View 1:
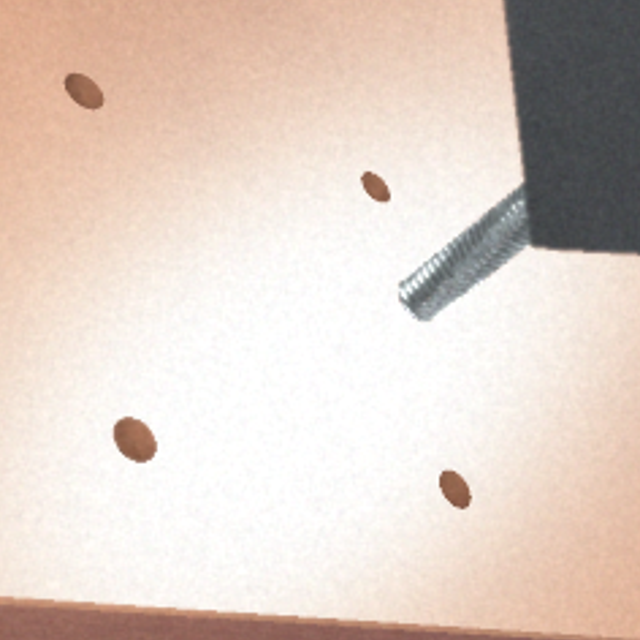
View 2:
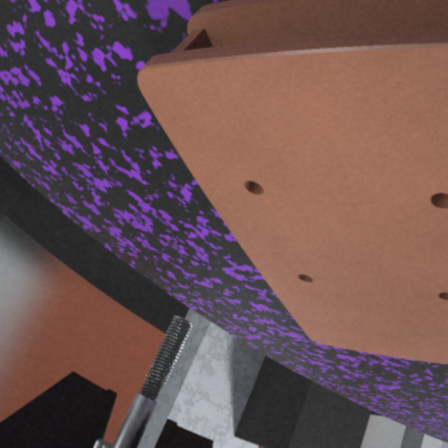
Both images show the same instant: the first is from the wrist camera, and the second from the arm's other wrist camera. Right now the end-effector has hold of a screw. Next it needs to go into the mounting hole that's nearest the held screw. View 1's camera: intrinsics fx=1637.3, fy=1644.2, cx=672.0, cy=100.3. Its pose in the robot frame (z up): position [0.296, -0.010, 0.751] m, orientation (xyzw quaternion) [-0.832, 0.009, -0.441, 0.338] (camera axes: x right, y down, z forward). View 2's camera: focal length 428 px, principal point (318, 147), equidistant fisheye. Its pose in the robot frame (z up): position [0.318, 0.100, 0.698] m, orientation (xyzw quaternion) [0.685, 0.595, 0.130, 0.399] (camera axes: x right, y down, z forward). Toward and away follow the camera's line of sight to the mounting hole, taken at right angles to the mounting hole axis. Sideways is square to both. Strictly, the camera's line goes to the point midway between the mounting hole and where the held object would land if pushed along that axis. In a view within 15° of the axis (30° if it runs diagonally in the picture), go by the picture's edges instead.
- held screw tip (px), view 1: (415, 301)
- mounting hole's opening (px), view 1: (135, 439)
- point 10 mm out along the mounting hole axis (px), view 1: (211, 377)
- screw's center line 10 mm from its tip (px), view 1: (507, 229)
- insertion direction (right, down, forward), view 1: [-0.73, 0.57, 0.38]
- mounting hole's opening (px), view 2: (253, 187)
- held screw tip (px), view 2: (183, 320)
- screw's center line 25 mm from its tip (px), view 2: (126, 444)
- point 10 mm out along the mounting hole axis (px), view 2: (233, 228)
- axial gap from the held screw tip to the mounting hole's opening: 28.8 mm
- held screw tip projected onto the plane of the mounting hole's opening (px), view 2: (244, 197)
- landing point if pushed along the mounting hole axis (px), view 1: (179, 486)

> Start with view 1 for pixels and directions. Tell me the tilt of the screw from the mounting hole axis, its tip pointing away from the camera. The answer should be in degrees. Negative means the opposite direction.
0

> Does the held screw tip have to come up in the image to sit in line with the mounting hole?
yes

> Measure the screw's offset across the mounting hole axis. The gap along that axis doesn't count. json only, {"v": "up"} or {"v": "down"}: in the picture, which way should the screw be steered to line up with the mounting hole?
{"v": "up"}

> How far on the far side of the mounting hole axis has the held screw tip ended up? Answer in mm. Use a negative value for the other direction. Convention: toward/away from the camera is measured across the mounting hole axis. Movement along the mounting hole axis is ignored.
0.5
